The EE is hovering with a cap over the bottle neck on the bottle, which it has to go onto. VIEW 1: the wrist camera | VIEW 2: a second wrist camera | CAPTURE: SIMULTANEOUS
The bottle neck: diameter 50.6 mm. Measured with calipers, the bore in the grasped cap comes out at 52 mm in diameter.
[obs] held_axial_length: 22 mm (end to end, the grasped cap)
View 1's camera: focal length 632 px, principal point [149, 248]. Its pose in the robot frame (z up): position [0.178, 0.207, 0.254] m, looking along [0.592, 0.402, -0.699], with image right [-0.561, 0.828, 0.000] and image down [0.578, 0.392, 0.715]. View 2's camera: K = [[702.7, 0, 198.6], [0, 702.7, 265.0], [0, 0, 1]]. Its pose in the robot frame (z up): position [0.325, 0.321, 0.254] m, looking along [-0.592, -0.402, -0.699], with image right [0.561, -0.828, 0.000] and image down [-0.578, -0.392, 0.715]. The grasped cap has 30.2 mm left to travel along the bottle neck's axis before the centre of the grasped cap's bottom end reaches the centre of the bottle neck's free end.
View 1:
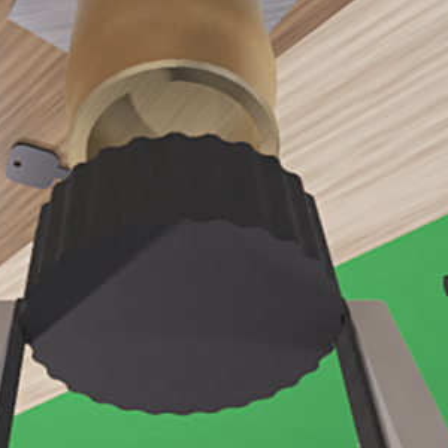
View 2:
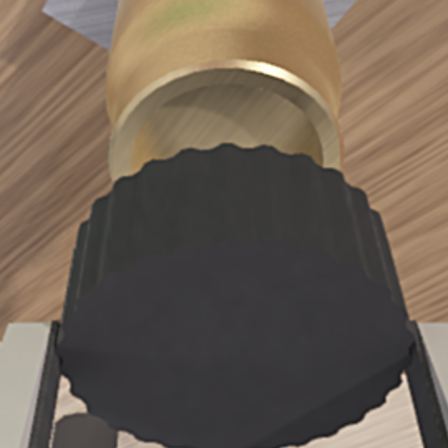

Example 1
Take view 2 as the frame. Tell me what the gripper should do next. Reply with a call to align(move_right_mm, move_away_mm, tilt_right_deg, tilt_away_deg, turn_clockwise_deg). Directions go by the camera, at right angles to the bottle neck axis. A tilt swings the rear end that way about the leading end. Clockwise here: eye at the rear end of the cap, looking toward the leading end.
align(0.1, -0.2, 0, 0, 0)
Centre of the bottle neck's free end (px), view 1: [173, 158]
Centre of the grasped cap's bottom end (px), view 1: [177, 248]
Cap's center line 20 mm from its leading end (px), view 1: [180, 327]
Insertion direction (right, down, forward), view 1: [0.00, -0.72, 0.70]
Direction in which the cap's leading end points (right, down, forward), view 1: [0.00, -0.72, 0.70]
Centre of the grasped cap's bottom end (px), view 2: [230, 270]
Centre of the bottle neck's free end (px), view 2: [226, 169]
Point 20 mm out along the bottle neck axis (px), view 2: [229, 232]
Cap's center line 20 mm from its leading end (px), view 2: [233, 358]
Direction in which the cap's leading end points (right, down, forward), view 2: [0.00, -0.72, 0.70]
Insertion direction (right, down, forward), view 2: [0.00, -0.72, 0.70]
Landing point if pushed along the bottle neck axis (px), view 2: [225, 169]
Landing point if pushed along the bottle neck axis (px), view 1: [173, 157]
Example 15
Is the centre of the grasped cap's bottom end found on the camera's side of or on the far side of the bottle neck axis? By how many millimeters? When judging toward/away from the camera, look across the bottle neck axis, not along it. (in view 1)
Camera's side, 0.2 mm
